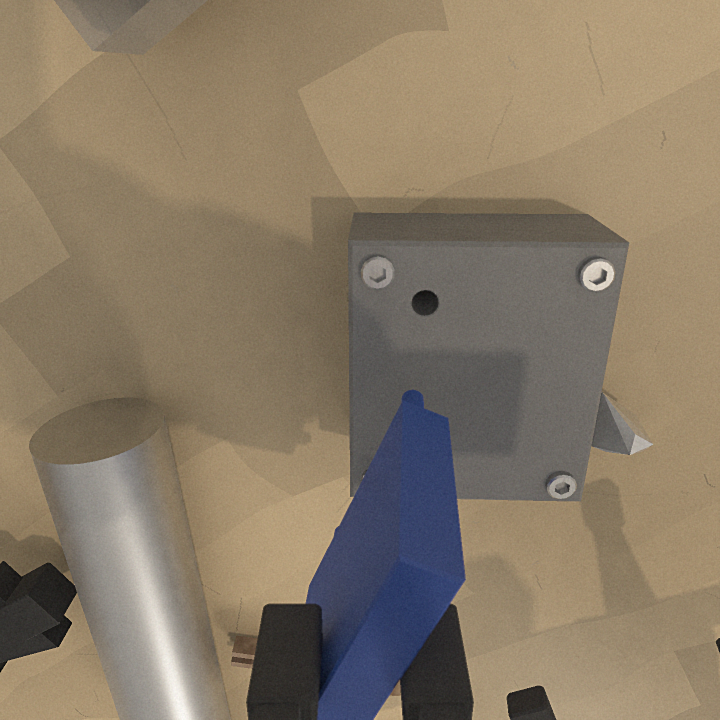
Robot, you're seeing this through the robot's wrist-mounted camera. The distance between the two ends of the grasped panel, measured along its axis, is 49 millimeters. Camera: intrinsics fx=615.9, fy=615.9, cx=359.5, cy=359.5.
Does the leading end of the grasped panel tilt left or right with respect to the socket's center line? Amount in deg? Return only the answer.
right, 2°

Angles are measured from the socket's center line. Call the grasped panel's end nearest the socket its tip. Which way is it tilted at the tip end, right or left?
right

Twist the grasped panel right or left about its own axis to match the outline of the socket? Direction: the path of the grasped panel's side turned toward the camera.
left

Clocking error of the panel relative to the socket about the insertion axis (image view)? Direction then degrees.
CW 22 deg

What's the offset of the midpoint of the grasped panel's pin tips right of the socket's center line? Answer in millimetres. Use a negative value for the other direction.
-9.7

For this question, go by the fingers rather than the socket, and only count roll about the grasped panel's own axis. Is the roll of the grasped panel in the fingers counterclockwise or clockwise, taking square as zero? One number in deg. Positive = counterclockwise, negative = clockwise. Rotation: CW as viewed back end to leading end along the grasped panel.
-22

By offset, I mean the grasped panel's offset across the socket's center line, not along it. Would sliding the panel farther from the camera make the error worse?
Yes

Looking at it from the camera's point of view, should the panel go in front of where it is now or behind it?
front
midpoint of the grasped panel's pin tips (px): [376, 468]
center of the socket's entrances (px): [421, 386]
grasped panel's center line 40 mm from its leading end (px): [362, 631]
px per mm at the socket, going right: 5.0
